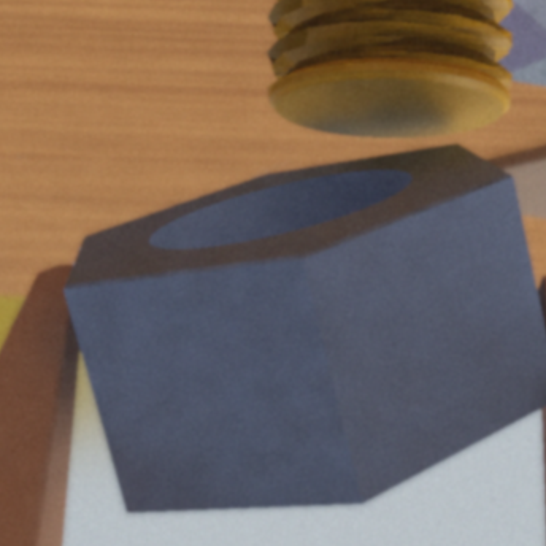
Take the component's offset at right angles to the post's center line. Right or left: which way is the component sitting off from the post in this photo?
left
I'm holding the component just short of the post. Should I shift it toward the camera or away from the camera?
I should shift it away from the camera.
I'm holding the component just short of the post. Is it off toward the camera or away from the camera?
It's off toward the camera.
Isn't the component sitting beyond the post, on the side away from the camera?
No
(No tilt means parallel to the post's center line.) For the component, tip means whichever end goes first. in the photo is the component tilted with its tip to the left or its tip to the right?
left
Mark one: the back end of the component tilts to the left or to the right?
right
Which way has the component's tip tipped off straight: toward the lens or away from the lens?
Toward the lens, by 21.9°.
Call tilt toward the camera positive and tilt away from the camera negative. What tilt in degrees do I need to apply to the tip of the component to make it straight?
-21.9°
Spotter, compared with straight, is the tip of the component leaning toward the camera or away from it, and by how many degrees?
Toward the camera, 21.9°
